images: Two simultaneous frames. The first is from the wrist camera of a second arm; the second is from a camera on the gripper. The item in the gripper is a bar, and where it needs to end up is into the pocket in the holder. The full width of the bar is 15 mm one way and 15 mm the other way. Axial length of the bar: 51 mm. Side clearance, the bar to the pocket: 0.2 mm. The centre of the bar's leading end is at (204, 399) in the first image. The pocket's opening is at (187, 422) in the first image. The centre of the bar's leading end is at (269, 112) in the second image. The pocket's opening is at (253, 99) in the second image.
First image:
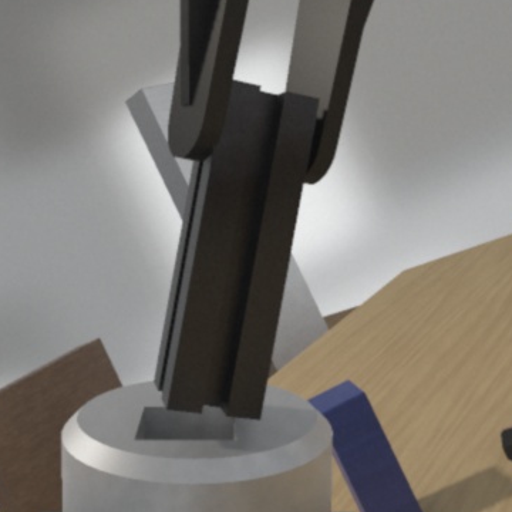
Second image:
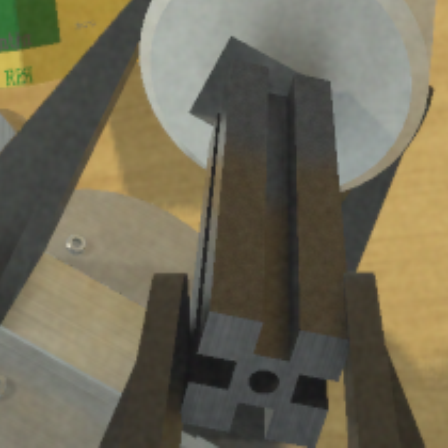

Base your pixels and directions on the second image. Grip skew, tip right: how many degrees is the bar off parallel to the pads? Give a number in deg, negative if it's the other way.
0
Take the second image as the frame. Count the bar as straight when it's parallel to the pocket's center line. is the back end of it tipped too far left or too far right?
right
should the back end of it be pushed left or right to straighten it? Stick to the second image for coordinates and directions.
left
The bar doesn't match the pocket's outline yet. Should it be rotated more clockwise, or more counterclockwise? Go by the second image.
It should be rotated more clockwise.
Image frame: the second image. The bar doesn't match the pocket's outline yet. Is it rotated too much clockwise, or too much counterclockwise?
It's rotated too much counterclockwise.
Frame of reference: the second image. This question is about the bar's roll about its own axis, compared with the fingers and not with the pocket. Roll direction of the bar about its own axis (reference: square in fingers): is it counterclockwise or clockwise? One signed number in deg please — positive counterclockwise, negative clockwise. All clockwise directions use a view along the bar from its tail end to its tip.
-15
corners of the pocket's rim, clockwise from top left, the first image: (144, 406), (233, 406), (236, 440), (134, 440)
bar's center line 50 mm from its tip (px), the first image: (259, 97)
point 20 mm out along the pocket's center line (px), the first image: (187, 300)
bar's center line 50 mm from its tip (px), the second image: (263, 377)
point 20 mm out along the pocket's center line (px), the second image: (224, 171)
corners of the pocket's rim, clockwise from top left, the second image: (231, 35), (321, 85), (275, 161), (188, 112)
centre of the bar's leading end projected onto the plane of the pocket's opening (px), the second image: (273, 101)
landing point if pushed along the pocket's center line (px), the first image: (204, 419)
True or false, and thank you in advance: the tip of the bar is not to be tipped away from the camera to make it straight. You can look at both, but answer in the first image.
False
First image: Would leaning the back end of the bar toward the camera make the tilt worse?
No
